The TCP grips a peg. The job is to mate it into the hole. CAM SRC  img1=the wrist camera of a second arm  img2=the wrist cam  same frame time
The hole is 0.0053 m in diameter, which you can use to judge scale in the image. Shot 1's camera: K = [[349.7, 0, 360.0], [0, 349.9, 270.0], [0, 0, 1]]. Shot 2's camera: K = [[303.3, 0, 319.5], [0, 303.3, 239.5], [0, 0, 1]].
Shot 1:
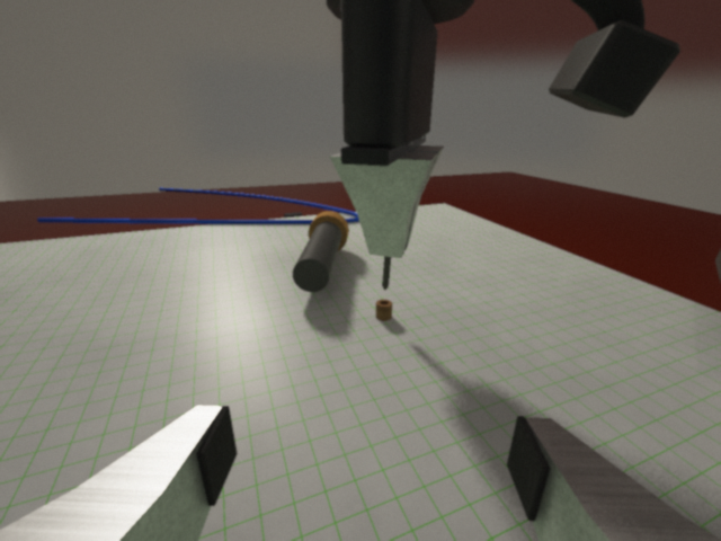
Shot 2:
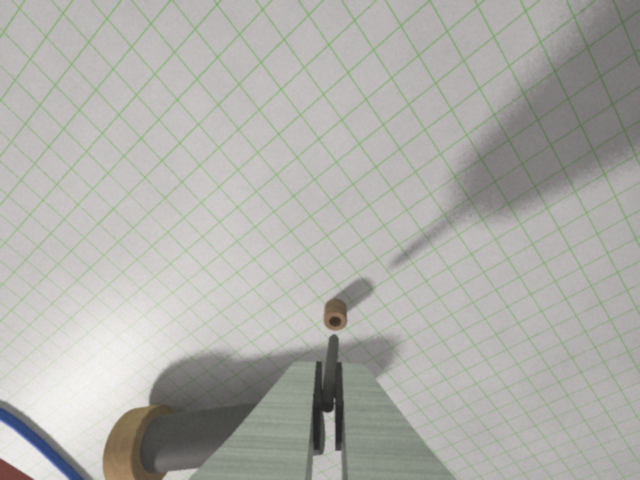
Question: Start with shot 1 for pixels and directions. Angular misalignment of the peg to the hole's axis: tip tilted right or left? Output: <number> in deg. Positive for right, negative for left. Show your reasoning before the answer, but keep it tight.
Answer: Tip at [385, 289]
20 mm back along its center line: [387, 257]
If it were straight, that would be at [386, 258]
The difference has a component of 1.2 px right
At about 1.76 px/mm, that's 1.2 / 1.76 = 0.7 mm
Its rear end leans asin(0.7 / 20) = 2° that way, so its tip points left
Answer: -2
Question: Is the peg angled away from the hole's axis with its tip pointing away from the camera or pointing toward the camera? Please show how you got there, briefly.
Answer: If it were straight, the peg would be seen about 63° from end-on
It's seen about 65° from end-on
Its rear end leans 65 - 63 = 2° away from the camera, so its tip points toward the camera
Answer: toward
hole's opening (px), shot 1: [384, 302]
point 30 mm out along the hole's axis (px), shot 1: [386, 256]
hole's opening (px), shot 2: [335, 321]
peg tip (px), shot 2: [334, 335]
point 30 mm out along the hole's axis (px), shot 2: [334, 378]
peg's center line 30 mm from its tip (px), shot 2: [327, 399]
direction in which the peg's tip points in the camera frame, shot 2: [0.11, -0.34, 0.93]
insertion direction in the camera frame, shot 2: [0.06, -0.37, 0.93]
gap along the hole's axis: 8.9 mm
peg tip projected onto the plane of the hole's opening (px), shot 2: [334, 321]
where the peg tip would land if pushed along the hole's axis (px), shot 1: [384, 302]
